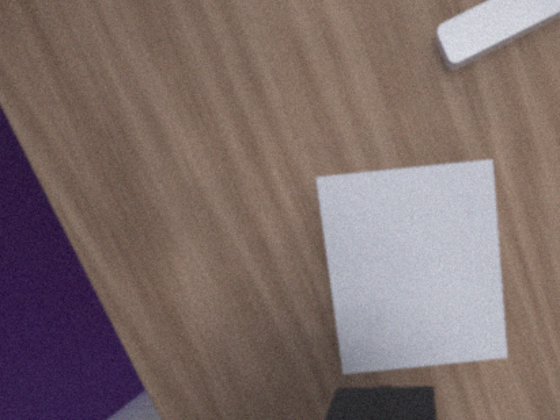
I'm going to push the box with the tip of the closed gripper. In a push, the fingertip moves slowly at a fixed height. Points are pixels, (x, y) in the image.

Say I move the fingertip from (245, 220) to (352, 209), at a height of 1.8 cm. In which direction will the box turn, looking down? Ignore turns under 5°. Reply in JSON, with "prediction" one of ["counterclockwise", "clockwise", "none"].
{"prediction": "clockwise"}
